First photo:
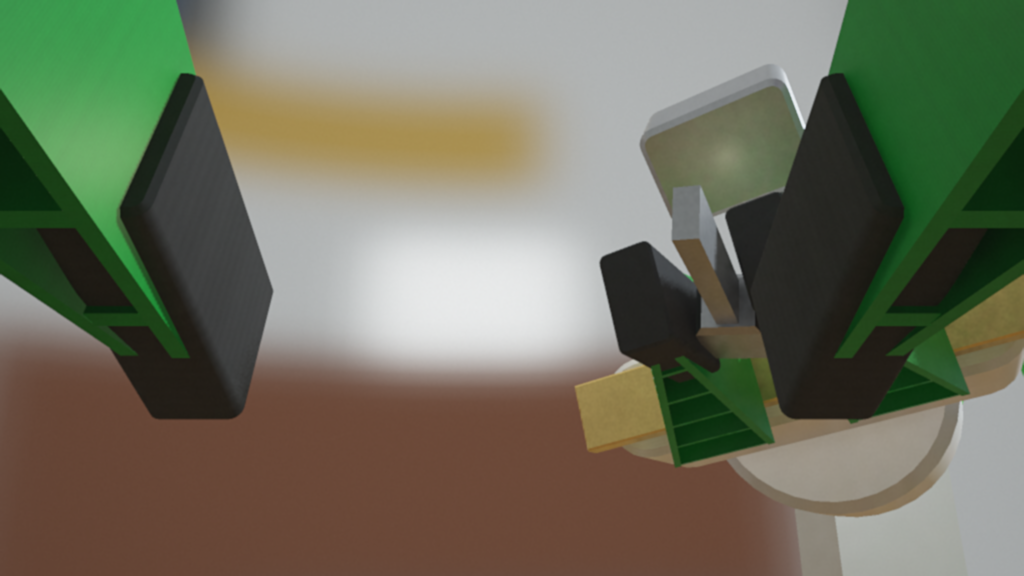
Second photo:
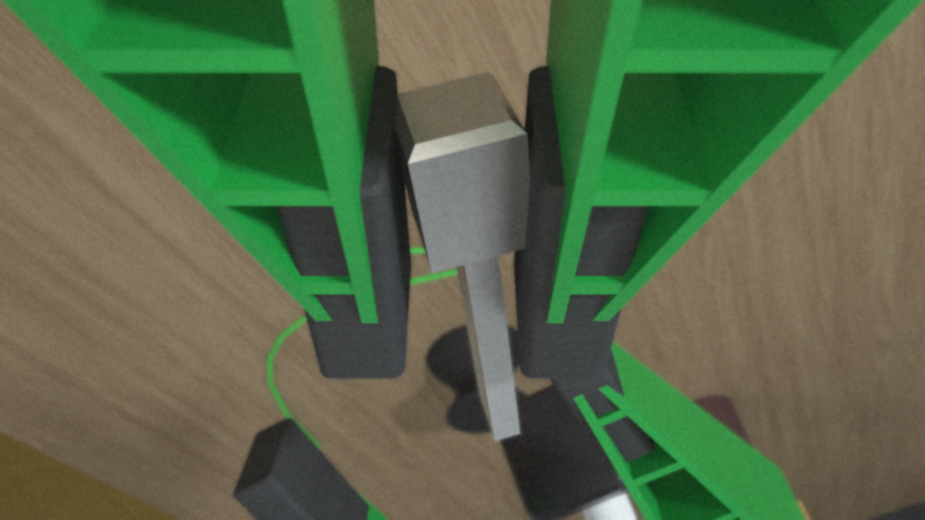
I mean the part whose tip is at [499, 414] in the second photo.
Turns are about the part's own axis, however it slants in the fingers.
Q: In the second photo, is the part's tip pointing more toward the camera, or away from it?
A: away

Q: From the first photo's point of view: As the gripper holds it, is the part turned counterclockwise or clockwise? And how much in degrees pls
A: clockwise, 14 degrees
